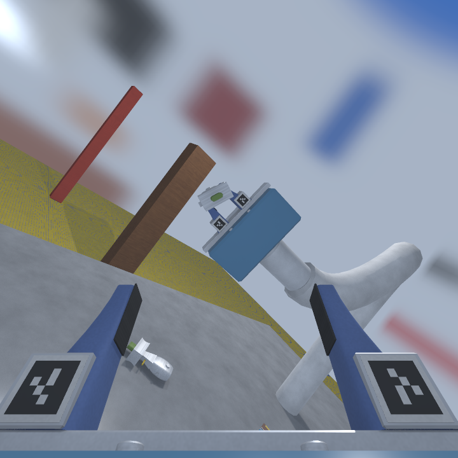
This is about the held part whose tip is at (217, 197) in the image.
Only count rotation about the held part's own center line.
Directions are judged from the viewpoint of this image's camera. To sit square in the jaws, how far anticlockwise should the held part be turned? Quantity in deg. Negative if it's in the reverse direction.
18

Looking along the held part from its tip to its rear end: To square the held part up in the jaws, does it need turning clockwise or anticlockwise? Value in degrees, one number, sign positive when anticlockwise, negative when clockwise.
18

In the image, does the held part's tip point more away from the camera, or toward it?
Toward

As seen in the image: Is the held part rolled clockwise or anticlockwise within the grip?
Clockwise
